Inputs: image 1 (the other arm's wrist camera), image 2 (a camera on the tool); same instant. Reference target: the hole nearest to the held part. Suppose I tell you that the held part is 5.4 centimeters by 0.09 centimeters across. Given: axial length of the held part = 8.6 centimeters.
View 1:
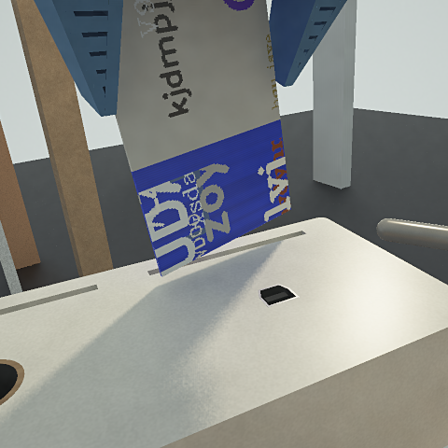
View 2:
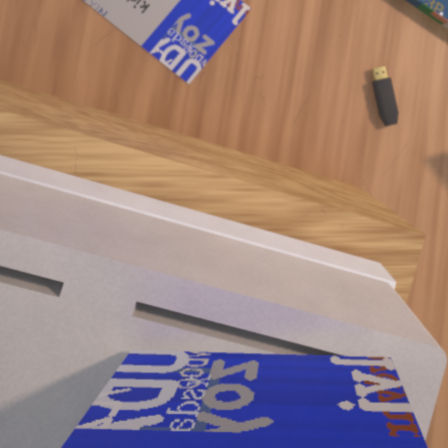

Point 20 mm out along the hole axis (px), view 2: (264, 394)
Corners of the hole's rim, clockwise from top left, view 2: (136, 301), (384, 366), (380, 380), (131, 316)
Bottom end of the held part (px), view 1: (232, 239)
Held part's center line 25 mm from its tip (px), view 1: (218, 167)
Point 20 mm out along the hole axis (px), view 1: (227, 194)
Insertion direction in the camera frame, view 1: [0.06, 0.92, 0.39]
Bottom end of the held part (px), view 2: (261, 355)

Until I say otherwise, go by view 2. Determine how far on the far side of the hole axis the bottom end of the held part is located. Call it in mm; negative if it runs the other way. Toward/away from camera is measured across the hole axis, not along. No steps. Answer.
0.8
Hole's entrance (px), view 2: (261, 341)
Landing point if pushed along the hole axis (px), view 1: (233, 251)
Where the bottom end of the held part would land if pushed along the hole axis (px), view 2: (261, 345)
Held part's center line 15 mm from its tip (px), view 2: (256, 394)

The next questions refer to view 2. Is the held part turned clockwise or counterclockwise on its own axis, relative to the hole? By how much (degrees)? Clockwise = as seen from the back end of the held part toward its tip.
15° counterclockwise

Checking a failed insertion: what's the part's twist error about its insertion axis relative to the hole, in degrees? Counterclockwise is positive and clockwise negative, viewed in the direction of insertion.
15°

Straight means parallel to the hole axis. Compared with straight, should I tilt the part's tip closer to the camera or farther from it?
Closer to the camera.

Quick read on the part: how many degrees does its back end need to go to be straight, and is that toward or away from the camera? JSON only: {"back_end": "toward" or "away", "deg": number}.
{"back_end": "away", "deg": 2}
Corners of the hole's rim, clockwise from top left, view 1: (147, 271), (302, 230), (306, 233), (149, 275)
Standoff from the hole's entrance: 4.4 mm
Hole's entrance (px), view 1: (232, 251)

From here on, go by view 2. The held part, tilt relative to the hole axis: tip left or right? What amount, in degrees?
5° right

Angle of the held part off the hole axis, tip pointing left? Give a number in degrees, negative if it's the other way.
-5
